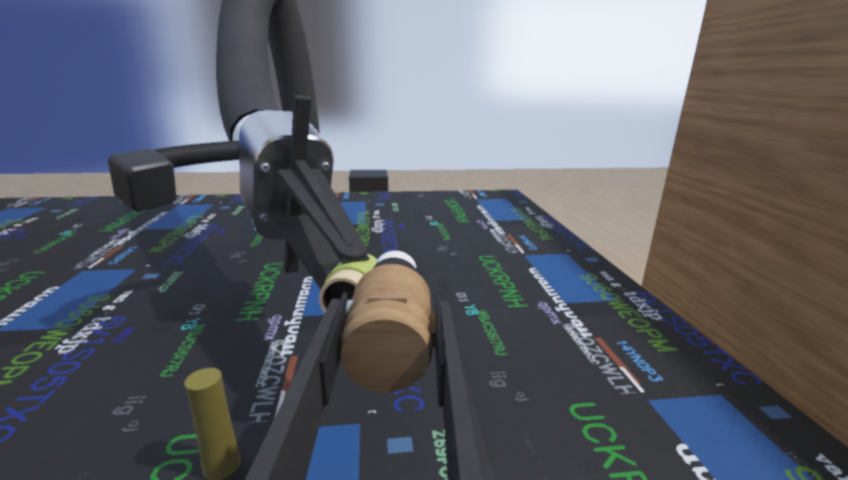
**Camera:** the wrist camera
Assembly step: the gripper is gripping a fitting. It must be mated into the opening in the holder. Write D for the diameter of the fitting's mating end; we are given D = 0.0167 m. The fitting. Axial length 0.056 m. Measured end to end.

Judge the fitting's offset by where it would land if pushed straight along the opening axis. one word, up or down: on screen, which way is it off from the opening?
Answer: up
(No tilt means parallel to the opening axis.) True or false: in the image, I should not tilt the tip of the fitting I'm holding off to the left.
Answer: True
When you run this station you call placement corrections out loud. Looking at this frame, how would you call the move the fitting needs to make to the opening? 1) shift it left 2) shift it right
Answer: 1
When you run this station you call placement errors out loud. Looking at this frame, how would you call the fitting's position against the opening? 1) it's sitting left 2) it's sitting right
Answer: 2
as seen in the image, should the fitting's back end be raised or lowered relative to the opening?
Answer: it should be raised.
